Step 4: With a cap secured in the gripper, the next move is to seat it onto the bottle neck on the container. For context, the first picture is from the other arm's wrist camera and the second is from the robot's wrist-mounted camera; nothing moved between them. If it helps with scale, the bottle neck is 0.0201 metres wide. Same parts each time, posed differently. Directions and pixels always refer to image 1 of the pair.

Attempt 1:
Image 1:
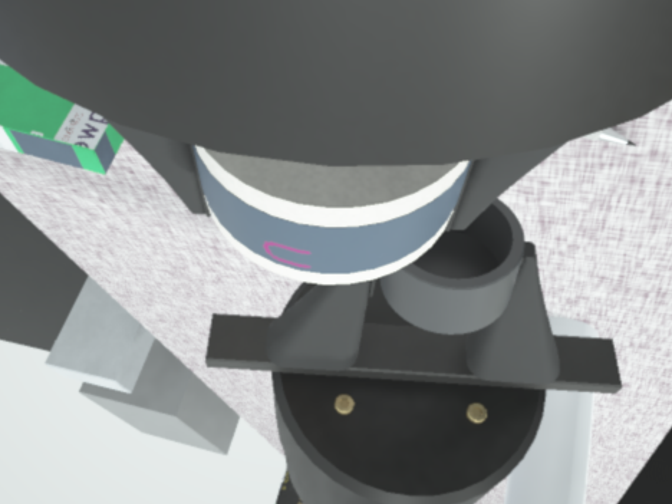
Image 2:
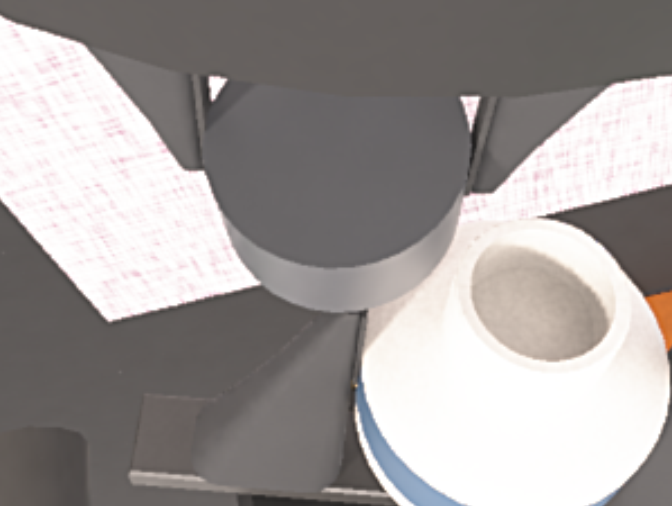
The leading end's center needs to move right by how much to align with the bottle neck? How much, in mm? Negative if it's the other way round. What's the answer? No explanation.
-22.2

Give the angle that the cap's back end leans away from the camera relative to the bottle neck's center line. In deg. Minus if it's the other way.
-8

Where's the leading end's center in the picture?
x=452, y=231

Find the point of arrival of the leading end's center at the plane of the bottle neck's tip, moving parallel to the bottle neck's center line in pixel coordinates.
x=460, y=208

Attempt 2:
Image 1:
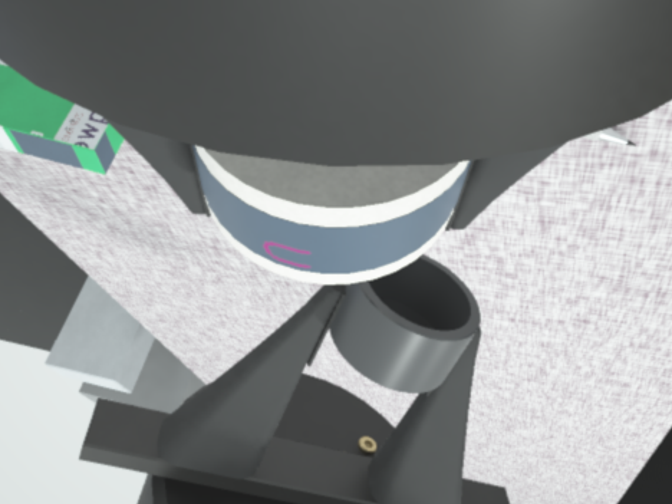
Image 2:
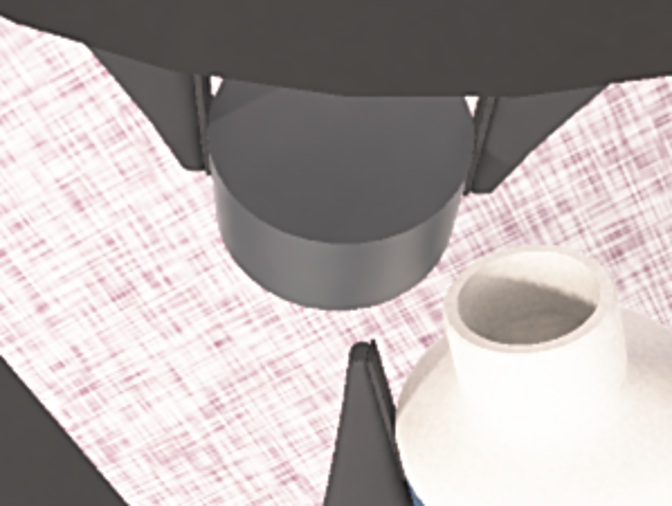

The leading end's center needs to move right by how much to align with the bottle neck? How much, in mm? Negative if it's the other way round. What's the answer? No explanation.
-18.5

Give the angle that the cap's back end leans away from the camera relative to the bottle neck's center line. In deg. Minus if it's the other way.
-27

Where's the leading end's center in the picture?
x=418, y=288

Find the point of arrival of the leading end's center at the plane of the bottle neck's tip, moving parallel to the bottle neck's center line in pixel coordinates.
x=433, y=243

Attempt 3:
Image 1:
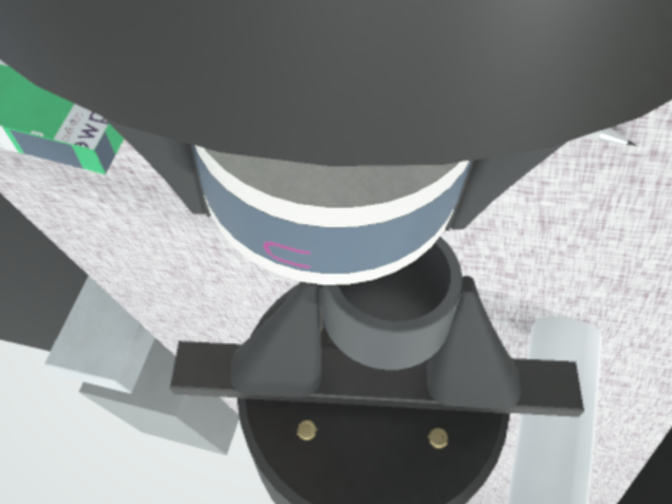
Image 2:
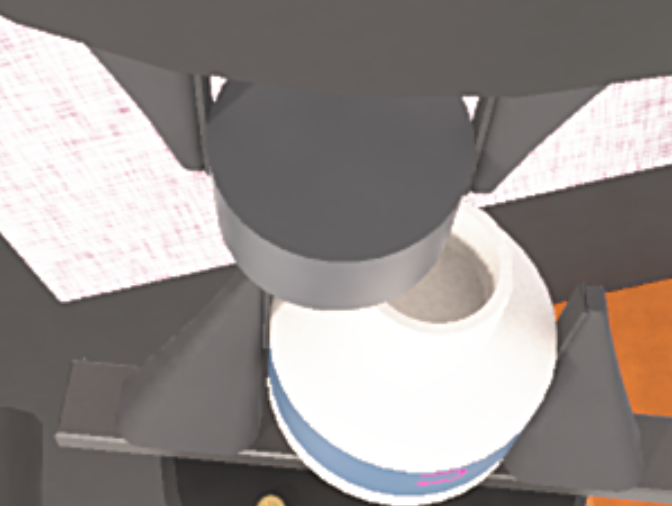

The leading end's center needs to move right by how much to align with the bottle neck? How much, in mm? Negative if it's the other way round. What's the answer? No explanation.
-12.8

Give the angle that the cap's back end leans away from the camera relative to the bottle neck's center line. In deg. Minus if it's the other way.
-6

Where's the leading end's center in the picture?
x=392, y=270

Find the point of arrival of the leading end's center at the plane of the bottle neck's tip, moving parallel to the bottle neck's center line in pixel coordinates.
x=401, y=234

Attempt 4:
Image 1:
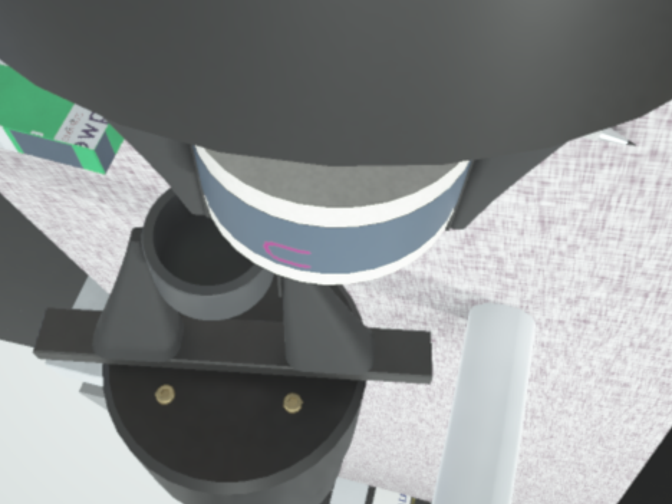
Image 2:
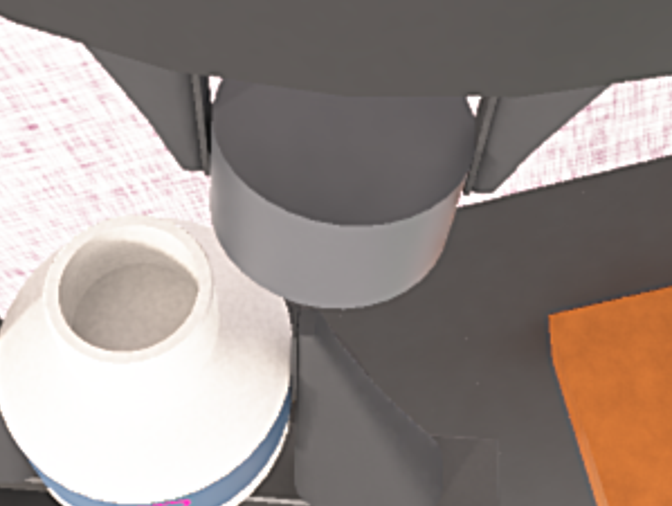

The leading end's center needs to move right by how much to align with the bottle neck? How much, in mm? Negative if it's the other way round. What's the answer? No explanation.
21.5

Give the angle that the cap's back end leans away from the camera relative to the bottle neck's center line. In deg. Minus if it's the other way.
7

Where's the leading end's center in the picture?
x=209, y=232

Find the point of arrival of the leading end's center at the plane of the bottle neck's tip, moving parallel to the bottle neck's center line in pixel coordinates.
x=201, y=195

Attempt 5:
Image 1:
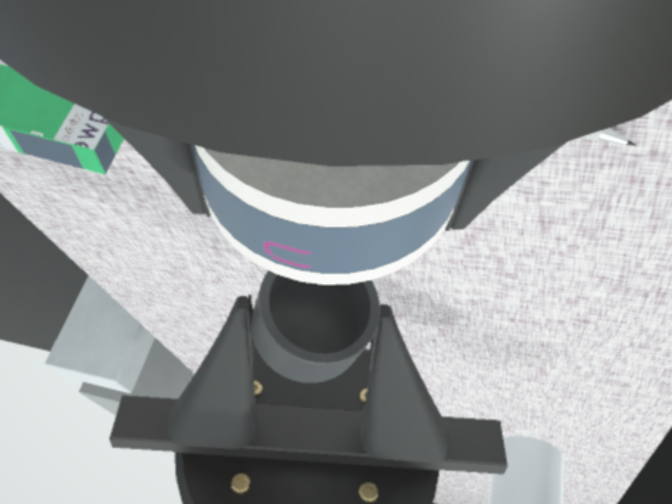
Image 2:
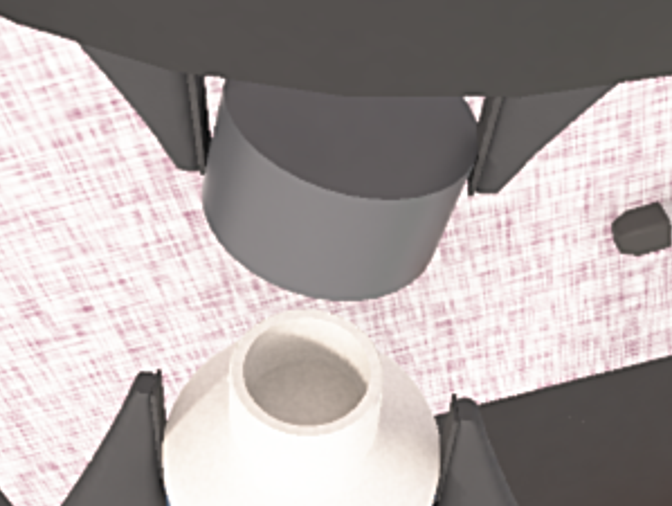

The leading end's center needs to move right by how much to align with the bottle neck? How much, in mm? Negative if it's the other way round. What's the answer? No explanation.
0.5

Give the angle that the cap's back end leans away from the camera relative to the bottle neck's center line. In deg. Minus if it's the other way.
3

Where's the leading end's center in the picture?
x=320, y=302

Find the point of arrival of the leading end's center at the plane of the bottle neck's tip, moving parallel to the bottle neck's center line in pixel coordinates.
x=324, y=228

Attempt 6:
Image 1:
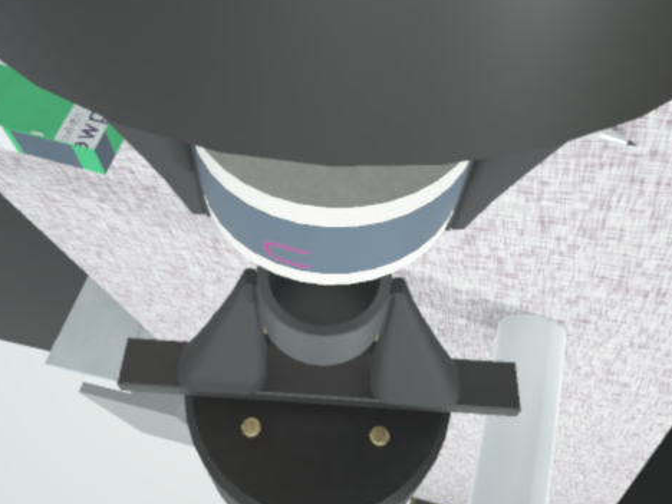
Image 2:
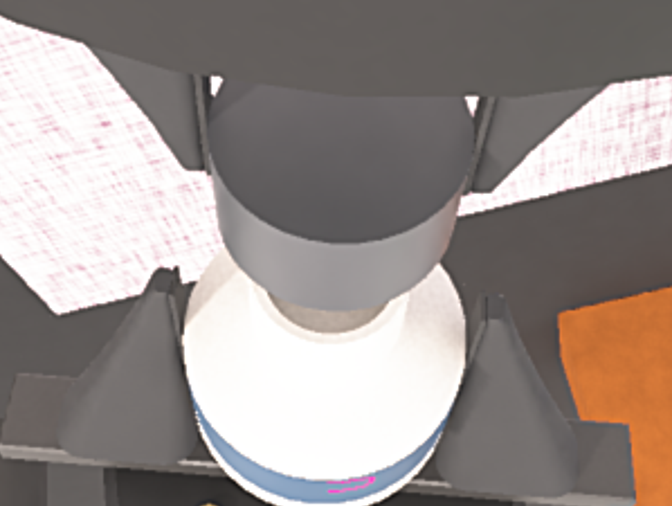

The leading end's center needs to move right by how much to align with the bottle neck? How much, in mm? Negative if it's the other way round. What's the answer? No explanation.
0.0

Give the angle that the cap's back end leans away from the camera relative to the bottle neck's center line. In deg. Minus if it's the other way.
0

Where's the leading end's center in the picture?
x=324, y=273

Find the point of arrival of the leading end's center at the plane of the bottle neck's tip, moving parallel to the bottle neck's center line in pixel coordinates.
x=326, y=228
